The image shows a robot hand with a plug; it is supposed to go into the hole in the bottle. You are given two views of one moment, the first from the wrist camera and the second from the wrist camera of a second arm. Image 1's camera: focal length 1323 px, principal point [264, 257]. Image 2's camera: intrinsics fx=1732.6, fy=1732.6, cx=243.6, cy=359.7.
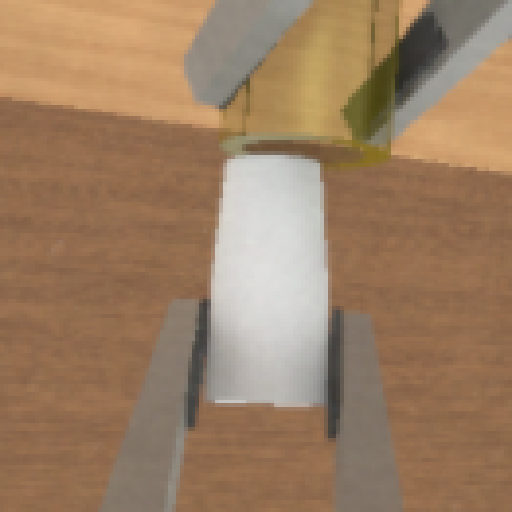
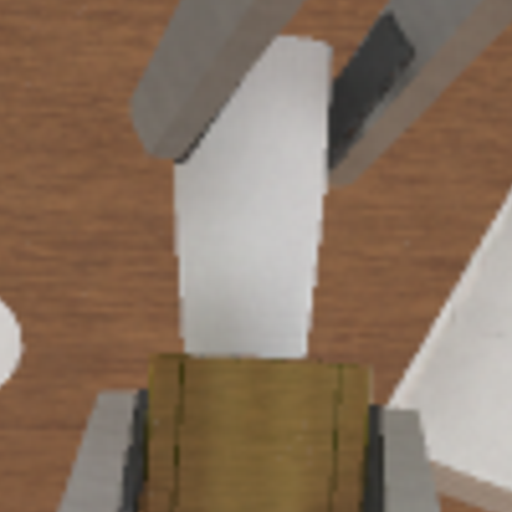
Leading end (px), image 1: [273, 164]
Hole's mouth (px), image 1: [304, 152]
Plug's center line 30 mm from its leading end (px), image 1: [266, 399]
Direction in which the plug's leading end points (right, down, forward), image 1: [0.03, -0.99, 0.12]
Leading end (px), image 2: [244, 355]
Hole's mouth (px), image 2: [261, 359]
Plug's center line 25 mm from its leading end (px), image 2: [251, 102]
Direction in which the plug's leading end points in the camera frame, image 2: [-0.03, 1.00, 0.02]
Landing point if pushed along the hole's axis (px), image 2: [244, 359]
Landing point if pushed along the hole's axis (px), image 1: [273, 161]
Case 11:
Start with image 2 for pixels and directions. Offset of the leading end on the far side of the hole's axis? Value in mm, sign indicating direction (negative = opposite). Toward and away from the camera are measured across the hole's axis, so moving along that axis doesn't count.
8
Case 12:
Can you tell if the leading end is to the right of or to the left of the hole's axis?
Left
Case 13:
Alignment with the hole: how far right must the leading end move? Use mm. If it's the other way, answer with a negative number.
2
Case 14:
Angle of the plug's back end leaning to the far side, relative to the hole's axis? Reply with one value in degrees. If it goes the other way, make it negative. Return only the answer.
-2
